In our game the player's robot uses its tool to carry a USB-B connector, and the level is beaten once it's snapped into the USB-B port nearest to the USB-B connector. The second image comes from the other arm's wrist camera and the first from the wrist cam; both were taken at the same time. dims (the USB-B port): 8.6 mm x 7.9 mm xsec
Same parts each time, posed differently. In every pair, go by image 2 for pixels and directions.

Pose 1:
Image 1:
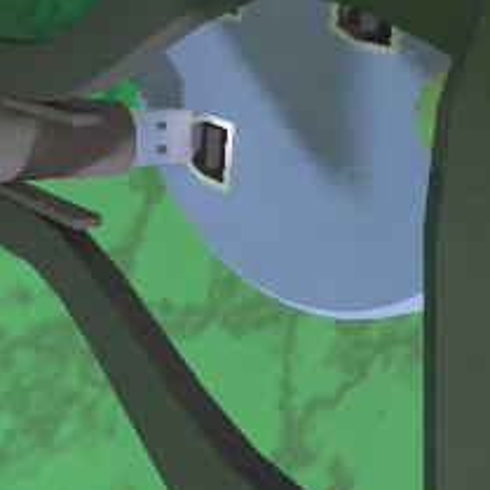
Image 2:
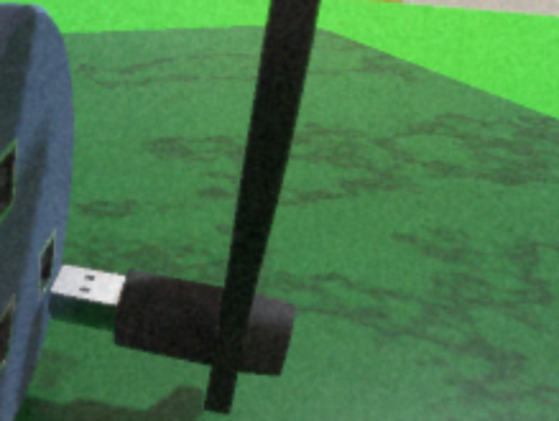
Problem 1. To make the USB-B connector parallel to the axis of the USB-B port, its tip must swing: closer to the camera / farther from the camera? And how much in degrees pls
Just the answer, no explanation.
0°
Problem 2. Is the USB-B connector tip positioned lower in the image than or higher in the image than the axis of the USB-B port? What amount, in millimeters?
Lower, 4.6 mm
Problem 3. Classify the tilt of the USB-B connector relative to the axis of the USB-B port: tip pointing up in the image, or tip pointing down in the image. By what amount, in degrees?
Up, 2°

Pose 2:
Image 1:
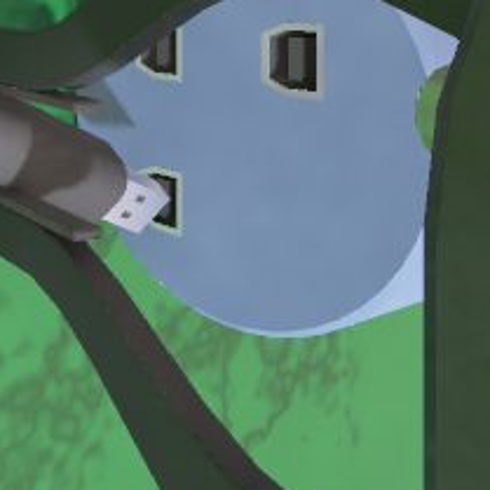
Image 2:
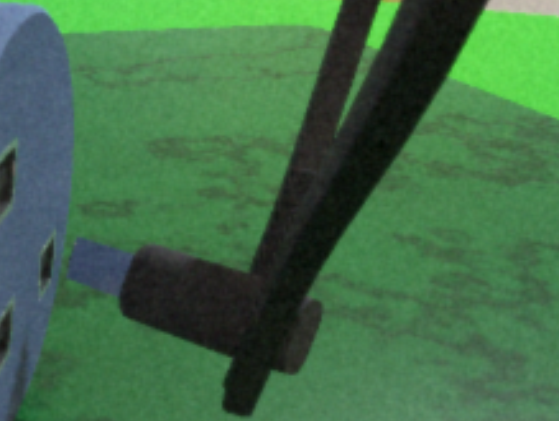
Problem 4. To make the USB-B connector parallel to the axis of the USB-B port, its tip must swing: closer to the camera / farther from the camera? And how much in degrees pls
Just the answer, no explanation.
Closer, 22°
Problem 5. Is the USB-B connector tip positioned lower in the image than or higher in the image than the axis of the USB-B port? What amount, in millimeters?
Higher, 1.8 mm
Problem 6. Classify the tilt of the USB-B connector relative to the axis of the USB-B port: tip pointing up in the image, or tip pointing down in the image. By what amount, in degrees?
Up, 9°

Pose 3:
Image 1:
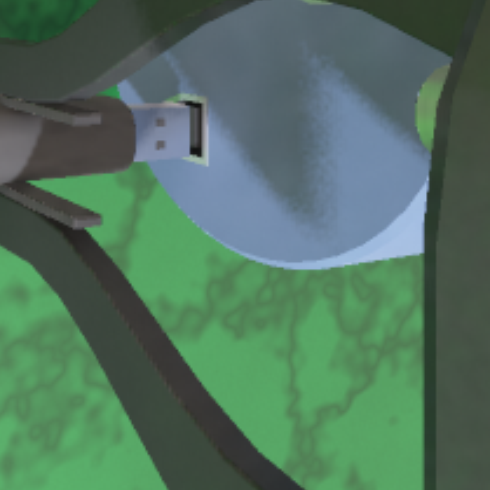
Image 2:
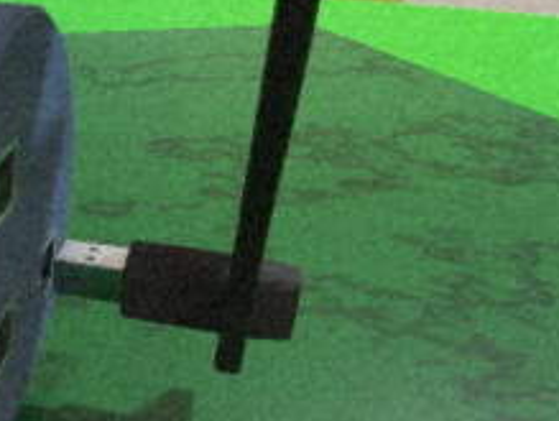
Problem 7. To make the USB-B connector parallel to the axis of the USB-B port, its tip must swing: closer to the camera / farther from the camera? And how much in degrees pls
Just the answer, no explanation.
0°
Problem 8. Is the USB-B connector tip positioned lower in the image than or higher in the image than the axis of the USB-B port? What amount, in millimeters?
0.0 mm
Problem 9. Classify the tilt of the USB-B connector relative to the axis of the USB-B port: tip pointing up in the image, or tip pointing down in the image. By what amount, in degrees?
0°

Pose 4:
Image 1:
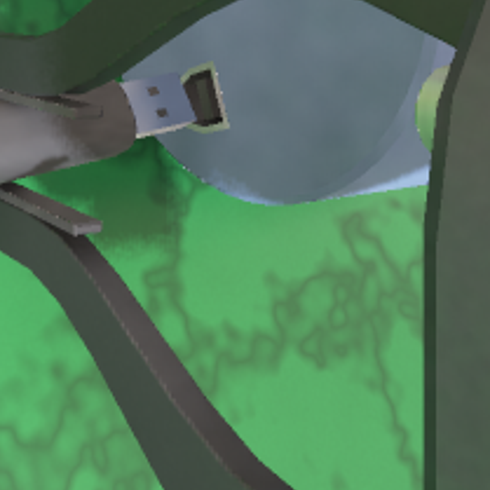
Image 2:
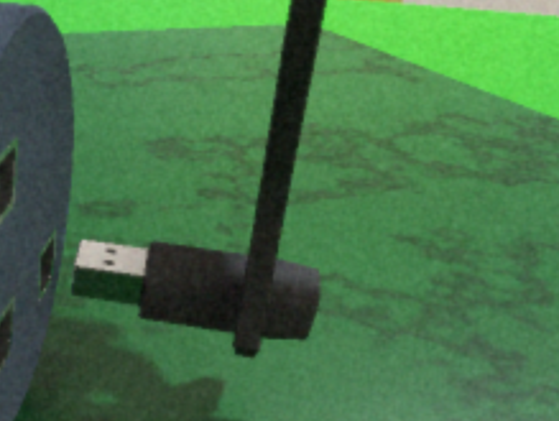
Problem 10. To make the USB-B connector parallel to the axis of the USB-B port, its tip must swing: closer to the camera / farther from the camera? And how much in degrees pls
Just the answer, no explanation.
Farther, 6°
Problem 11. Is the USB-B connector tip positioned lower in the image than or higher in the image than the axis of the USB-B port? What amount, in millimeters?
Higher, 0.2 mm
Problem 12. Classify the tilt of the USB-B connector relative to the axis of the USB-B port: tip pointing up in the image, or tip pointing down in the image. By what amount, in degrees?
0°

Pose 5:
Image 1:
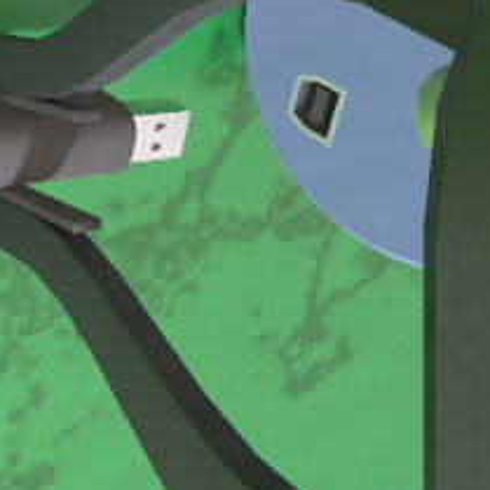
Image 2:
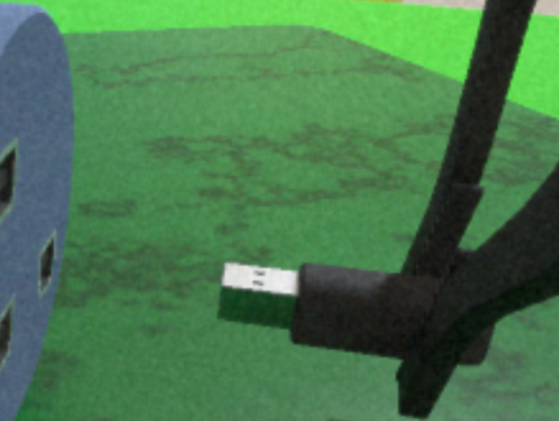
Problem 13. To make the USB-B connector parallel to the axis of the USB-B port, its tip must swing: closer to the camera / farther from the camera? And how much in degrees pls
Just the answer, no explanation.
Closer, 1°
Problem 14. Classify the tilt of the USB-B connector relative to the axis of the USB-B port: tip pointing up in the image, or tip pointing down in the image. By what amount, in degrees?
Down, 1°

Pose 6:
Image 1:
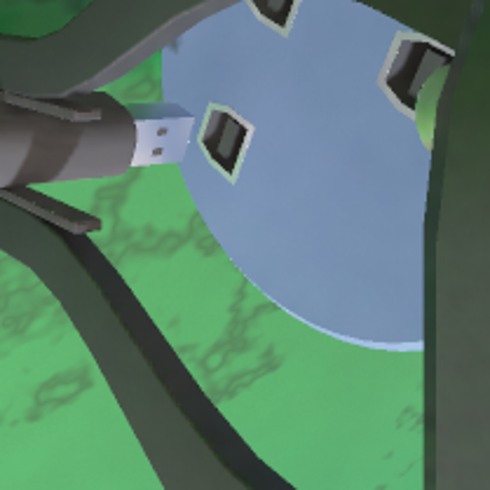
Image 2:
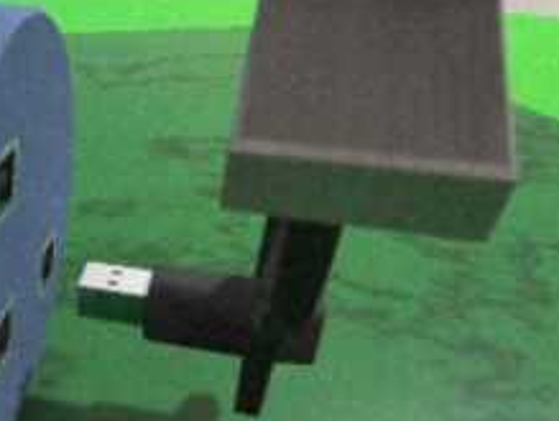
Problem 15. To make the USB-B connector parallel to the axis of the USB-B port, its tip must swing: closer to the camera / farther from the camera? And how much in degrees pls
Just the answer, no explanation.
0°
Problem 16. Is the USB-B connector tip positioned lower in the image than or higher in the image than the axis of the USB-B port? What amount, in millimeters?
Lower, 3.3 mm
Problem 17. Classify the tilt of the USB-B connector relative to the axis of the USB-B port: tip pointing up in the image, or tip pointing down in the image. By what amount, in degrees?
0°
